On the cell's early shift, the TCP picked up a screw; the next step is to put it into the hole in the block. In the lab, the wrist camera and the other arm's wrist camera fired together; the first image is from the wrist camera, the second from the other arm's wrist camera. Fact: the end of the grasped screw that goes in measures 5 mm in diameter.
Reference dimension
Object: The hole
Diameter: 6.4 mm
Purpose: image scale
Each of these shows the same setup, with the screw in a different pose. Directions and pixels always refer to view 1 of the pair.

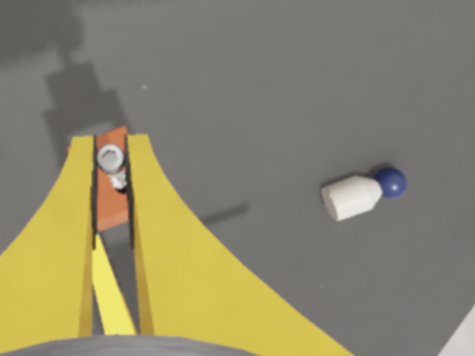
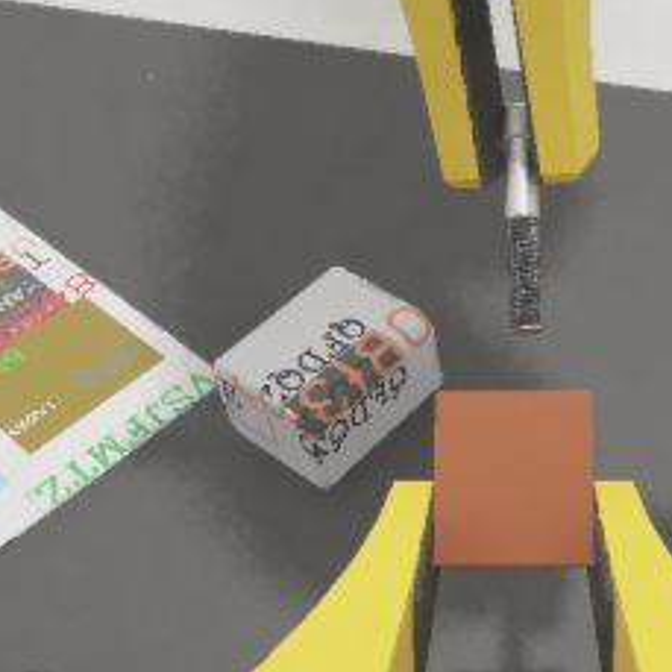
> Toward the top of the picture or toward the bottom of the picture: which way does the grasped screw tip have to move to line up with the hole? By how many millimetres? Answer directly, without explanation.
0.5 mm up

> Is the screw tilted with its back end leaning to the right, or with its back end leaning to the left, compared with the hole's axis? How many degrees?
1° left

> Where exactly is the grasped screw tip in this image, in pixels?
(119, 180)

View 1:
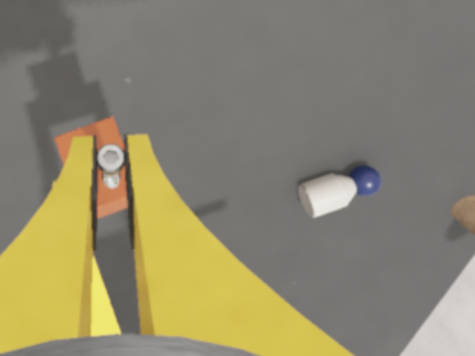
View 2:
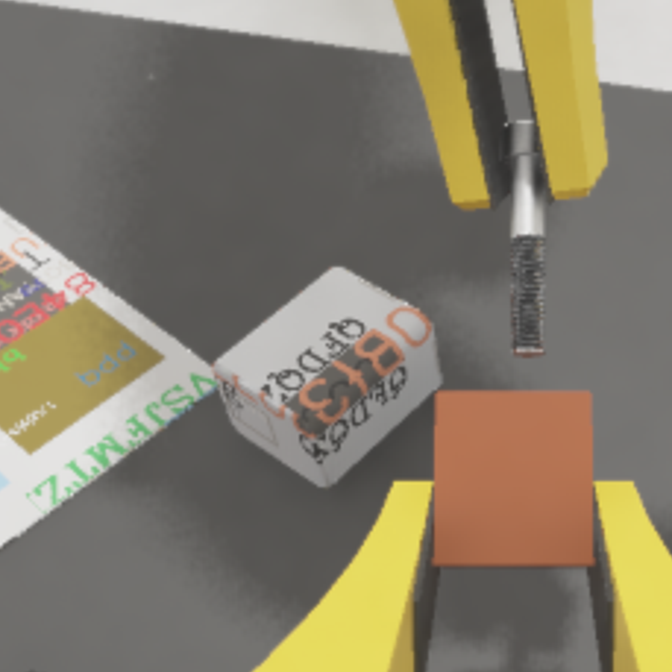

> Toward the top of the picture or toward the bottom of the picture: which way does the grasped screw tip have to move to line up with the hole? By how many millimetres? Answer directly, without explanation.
2.8 mm up

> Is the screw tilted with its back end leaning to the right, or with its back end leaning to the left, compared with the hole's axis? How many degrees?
0°

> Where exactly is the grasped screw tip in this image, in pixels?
(111, 180)

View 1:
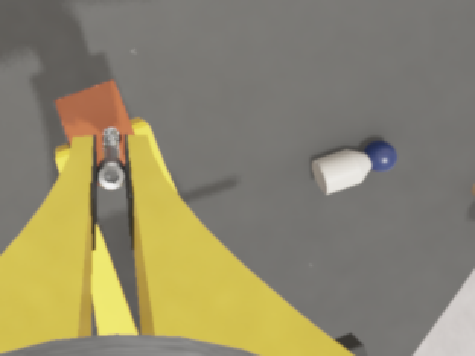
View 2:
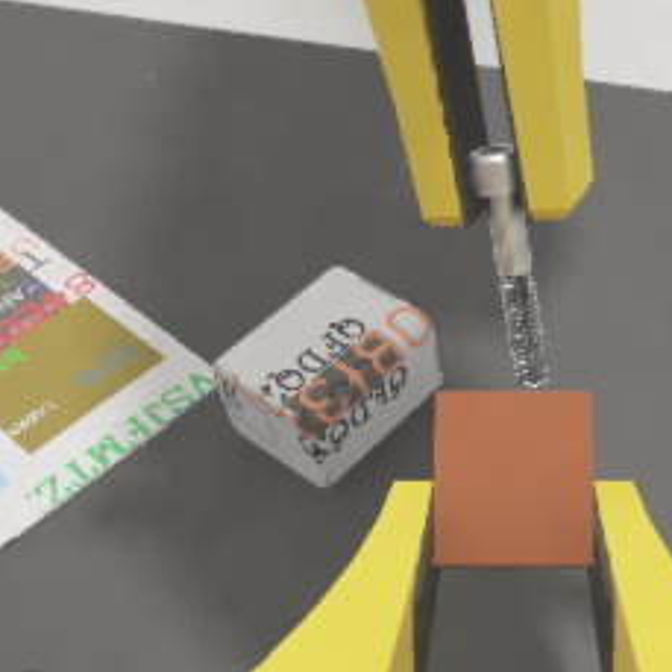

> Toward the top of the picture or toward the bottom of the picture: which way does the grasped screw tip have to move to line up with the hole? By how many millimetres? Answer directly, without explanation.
0.5 mm down

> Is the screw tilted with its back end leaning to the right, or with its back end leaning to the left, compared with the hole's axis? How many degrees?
2° right

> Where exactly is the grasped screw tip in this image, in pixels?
(110, 134)
